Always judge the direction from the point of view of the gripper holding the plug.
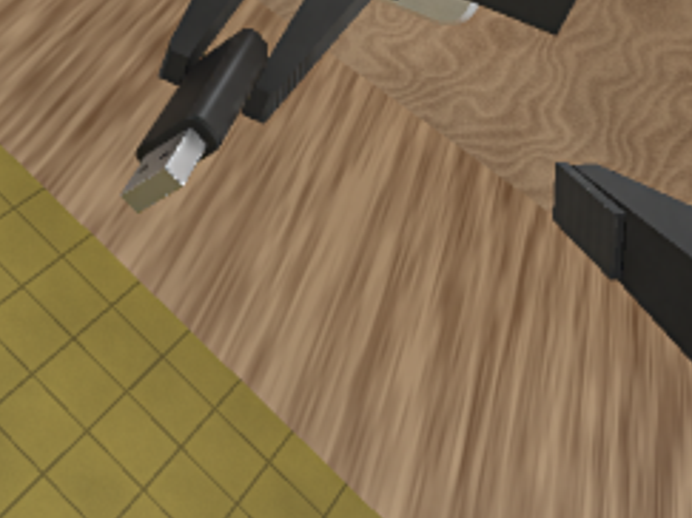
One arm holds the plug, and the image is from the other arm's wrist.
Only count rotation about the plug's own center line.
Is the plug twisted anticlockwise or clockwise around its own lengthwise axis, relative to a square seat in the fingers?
anticlockwise
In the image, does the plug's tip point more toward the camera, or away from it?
toward
